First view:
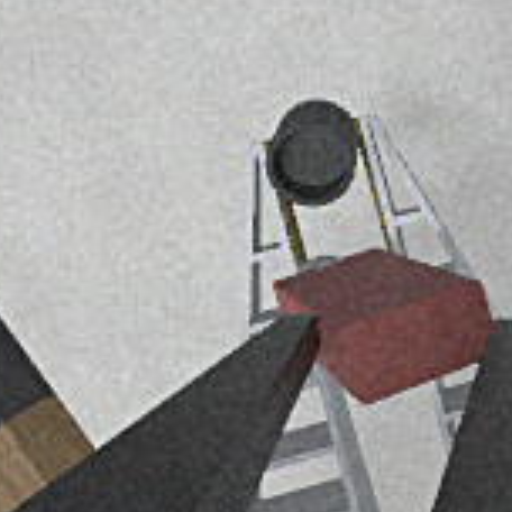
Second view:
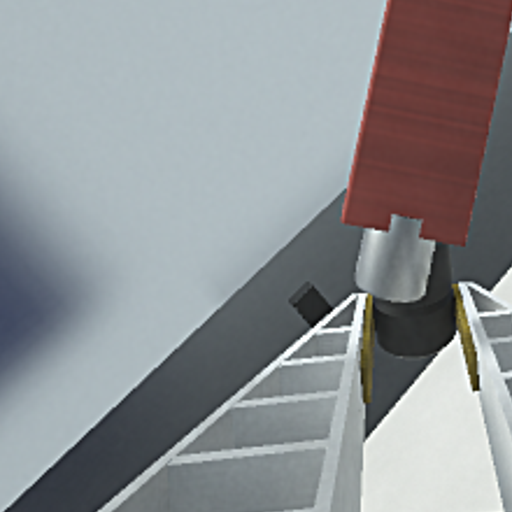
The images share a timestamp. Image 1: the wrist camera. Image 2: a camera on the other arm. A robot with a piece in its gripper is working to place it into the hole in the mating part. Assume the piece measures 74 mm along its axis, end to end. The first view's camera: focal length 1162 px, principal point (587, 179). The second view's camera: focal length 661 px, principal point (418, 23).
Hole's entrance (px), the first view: (310, 164)
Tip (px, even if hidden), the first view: (324, 285)
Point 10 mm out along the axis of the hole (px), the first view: (306, 178)
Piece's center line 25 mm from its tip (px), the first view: (350, 300)
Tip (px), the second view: (389, 287)
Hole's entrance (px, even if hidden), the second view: (407, 232)
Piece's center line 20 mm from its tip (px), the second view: (413, 171)
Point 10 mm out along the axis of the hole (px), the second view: (403, 186)
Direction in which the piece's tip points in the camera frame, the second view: [-0.21, 0.98, -0.03]
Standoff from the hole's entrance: 2.1 mm
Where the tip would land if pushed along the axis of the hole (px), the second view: (390, 298)
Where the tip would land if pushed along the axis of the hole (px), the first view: (325, 282)

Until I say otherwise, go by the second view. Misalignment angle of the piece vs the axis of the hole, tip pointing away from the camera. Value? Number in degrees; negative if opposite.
-9

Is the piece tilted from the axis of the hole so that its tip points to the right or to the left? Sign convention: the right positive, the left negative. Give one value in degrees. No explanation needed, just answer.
-17

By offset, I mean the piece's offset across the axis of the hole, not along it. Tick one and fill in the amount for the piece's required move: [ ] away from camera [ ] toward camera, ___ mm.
Away from camera, 23.6 mm

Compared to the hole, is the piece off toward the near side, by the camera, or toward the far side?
Toward the near side, 23.6 mm.

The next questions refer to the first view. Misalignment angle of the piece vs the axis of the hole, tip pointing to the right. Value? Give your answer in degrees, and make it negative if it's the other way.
-10

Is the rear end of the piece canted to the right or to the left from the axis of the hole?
Right

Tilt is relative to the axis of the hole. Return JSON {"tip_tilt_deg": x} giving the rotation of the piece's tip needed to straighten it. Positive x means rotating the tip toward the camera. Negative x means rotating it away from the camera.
{"tip_tilt_deg": 16}

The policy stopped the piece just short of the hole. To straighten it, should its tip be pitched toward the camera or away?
Its tip should be pitched toward the camera.
